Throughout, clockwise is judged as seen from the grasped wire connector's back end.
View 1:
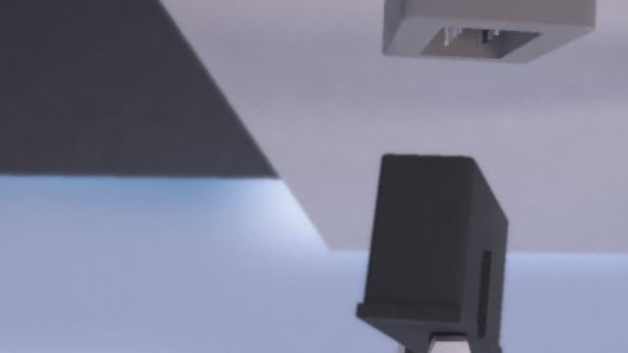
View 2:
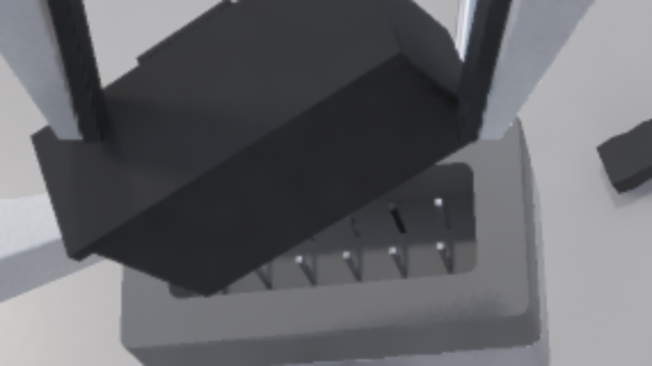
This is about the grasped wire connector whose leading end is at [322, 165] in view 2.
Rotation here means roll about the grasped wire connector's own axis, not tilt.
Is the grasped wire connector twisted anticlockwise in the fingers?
yes
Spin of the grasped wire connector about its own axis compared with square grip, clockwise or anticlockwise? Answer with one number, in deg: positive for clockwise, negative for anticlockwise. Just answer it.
-21
